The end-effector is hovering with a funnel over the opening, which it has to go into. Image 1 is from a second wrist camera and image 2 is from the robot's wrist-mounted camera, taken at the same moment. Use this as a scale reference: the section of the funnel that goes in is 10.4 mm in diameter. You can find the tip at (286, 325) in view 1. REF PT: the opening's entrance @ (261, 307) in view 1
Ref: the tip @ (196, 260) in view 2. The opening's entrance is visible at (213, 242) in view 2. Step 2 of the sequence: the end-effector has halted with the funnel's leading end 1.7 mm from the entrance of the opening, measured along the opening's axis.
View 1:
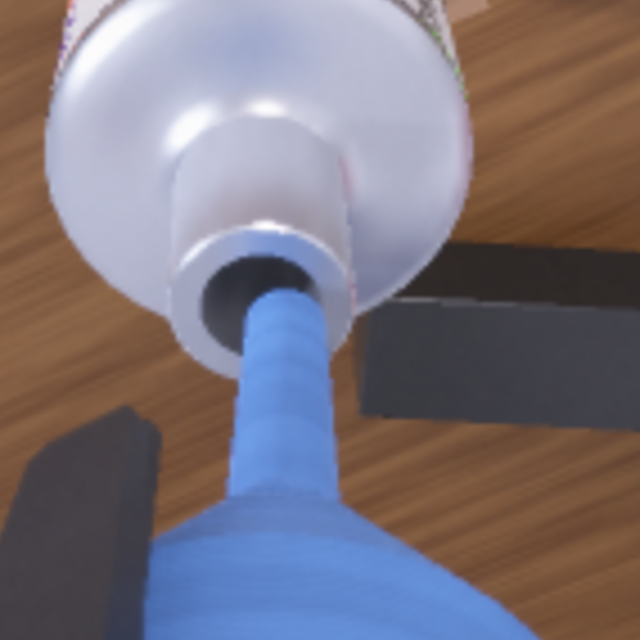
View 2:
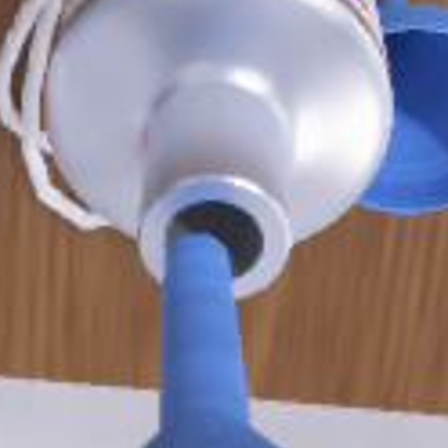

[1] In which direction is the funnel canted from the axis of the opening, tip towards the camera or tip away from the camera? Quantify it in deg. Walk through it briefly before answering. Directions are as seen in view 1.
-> Tip at (286, 325)
30 mm back along its center line: (282, 527)
If it were straight, that would be at (294, 542)
The difference has a component of 14.5 px towards the camera
At about 9.08 px/mm, that's 14.5 / 9.08 = 1.6 mm
Its rear end leans asin(1.6 / 30) = 3° that way, so its tip points away from the camera
=> away, 3°

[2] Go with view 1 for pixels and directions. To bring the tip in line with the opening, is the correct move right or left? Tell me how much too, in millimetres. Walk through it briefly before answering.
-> Tip at (286, 325), opening at (261, 307)
Gap along the axis ≈ 1.7 mm
Pushed straight in, it lands at (285, 314)
Its miss has a component of 23.9 px right
Scale that way ≈ 9.46 px/mm
Offset = 23.9 / 9.46 = 2.5 mm
=> left, 2.5 mm

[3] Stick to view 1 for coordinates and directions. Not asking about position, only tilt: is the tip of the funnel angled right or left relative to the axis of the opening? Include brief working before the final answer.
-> Tip at (286, 325)
30 mm back along its center line: (282, 527)
If it were straight, that would be at (294, 542)
The difference has a component of 11.7 px left
At about 11.34 px/mm, that's 11.7 / 11.34 = 1.0 mm
Its rear end leans asin(1.0 / 30) = 2° that way, so its tip points right
=> right
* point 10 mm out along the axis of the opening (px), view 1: (262, 370)
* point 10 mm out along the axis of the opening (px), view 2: (212, 295)
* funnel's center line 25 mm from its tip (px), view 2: (204, 408)
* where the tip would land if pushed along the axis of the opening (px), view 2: (196, 252)
